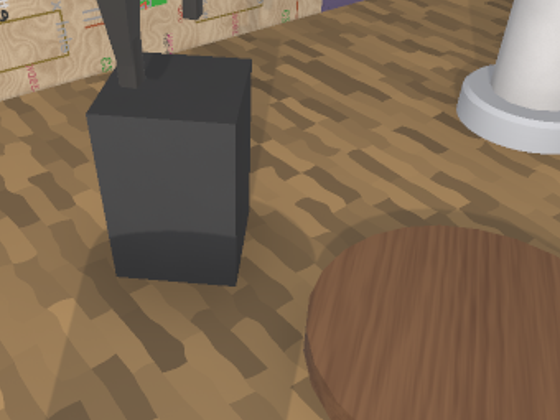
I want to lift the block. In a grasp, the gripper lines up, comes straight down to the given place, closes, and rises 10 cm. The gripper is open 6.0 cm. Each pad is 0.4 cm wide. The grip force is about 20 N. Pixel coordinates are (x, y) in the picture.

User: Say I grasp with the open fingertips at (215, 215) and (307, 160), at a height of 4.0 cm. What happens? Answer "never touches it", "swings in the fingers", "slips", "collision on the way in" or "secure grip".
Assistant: collision on the way in
